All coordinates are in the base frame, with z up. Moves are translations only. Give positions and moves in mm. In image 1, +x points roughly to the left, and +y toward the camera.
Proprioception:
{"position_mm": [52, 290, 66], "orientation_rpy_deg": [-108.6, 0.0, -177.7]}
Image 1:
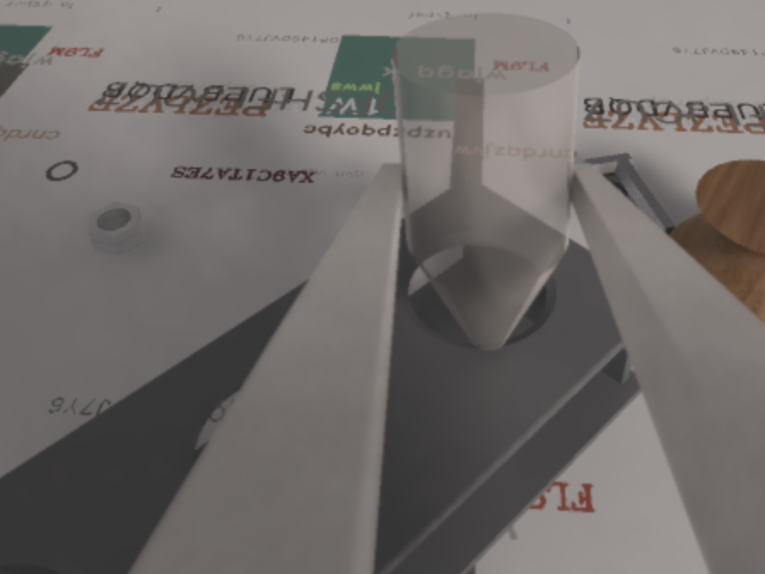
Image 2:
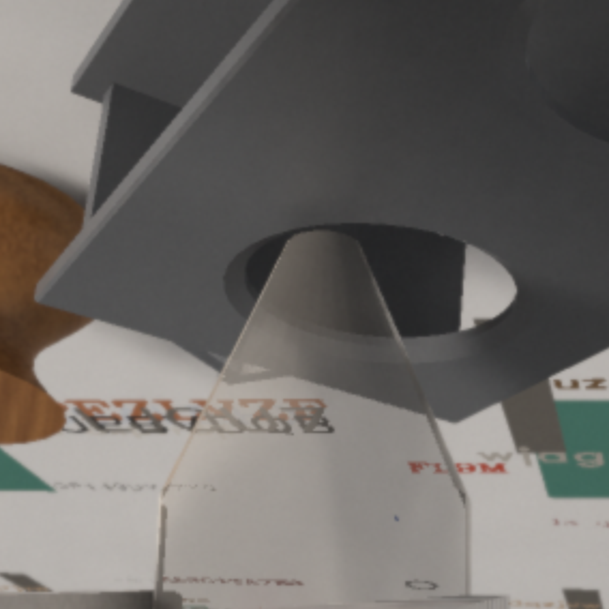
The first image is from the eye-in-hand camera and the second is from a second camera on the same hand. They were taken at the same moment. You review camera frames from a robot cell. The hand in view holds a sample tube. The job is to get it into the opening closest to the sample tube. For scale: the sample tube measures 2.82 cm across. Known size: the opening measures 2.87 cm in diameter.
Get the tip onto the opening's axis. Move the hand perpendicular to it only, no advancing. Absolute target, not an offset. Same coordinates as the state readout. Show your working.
Now at [52, 290, 66]
Move by [2, -15, 0]
x: 52 + 2 = 54
y: 290 - 15 = 275
z: 66 + 0 = 66
Answer: [54, 275, 66]
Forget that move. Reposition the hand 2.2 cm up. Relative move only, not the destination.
[0, 0, 22]
